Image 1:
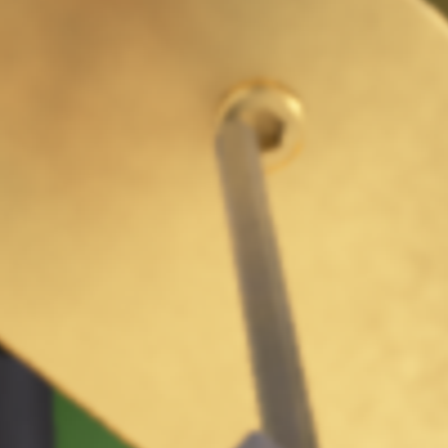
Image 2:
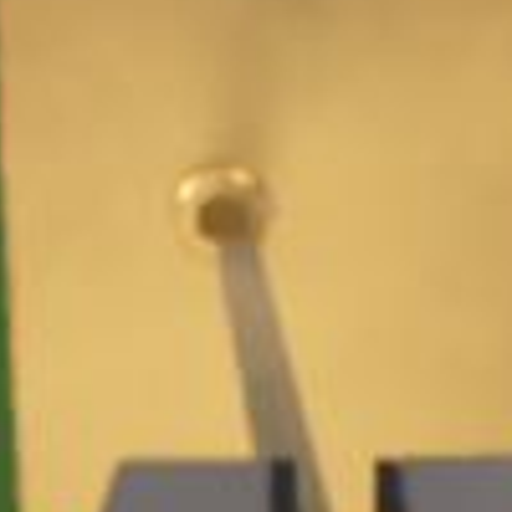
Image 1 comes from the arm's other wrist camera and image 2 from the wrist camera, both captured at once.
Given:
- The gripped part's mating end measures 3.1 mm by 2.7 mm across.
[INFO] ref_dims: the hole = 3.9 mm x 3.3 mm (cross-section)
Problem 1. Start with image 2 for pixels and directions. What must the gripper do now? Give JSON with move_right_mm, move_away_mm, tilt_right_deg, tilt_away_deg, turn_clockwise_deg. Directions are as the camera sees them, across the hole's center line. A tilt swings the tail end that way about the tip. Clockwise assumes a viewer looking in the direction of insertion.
{"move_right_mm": -1.1, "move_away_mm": -1.7, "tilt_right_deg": -3, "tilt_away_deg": 7, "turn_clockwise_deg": 0}
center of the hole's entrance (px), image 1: (260, 131)
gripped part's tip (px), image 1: (234, 136)
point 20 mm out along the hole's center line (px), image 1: (269, 222)
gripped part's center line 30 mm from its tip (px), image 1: (272, 343)
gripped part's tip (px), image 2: (238, 256)
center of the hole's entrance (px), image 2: (222, 219)
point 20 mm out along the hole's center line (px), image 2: (219, 336)
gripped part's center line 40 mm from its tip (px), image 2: (280, 440)
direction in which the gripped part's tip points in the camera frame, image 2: [-0.07, -0.29, 0.95]
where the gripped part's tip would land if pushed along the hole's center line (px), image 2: (238, 243)
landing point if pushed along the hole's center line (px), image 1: (233, 126)
